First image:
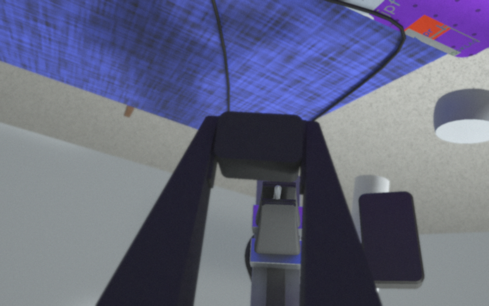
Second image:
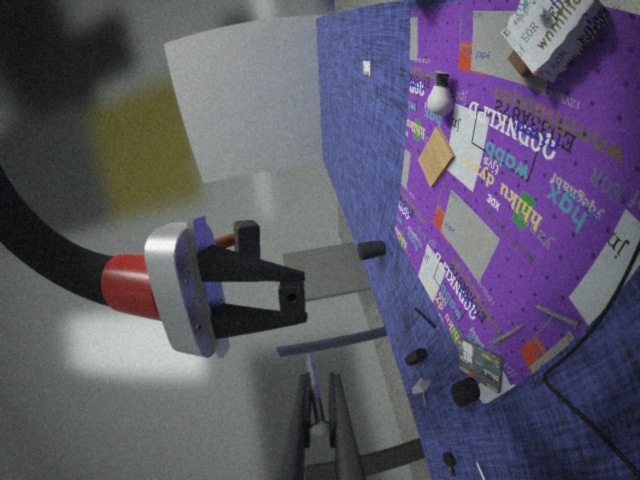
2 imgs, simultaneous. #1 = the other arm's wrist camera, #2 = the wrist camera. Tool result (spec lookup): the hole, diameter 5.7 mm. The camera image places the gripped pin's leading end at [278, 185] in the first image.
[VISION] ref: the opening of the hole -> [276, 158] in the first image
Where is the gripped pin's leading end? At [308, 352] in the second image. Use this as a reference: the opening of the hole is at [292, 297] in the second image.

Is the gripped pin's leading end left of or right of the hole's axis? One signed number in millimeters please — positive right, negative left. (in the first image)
1
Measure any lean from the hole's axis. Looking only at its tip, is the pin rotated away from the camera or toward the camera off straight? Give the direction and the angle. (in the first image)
Toward the camera, 6°
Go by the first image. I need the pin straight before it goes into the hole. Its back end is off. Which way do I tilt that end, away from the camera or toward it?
Toward the camera.
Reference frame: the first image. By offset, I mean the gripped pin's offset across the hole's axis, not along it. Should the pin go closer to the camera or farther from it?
Closer
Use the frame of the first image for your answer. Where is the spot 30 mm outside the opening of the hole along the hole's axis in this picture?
[275, 189]
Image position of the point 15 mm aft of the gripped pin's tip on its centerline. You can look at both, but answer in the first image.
[277, 193]
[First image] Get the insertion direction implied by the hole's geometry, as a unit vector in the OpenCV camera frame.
[-0.06, -0.43, -0.90]
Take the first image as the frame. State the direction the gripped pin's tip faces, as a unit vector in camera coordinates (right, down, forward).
[-0.05, -0.33, -0.94]
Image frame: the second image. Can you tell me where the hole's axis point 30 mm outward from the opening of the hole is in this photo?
[288, 325]
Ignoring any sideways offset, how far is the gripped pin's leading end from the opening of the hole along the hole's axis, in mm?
53 mm
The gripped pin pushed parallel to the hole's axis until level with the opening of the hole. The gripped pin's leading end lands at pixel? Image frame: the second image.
[308, 295]
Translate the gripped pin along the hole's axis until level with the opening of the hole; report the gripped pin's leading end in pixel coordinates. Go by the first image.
[281, 130]
